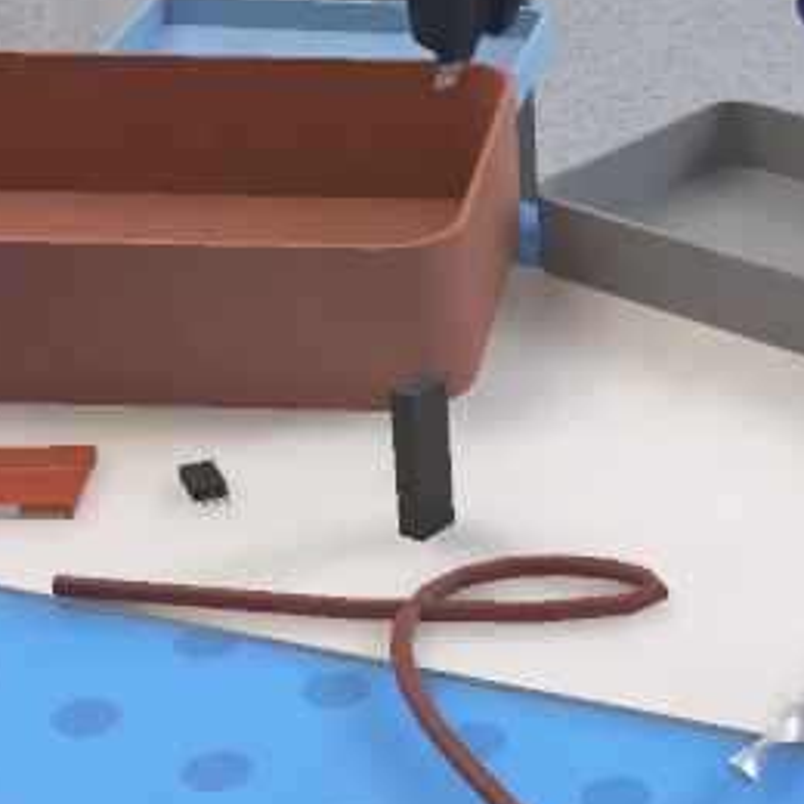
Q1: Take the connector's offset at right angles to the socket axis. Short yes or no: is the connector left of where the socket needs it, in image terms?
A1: No
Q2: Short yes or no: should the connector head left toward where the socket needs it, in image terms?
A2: Yes
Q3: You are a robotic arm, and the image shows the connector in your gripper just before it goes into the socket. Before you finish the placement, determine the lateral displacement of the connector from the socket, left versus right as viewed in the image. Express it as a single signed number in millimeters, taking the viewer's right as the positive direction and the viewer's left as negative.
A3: +9.6 mm
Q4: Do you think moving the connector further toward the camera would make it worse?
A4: Yes
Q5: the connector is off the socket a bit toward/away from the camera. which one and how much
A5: toward, 32.9 mm
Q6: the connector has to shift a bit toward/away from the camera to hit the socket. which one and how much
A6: away, 32.9 mm
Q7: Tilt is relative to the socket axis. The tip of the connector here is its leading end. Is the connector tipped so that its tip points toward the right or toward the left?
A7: Its tip points toward the left.
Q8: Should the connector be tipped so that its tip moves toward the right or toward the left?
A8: Its tip should move toward the right.
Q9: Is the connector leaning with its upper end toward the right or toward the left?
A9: Its upper end is leaning toward the right.
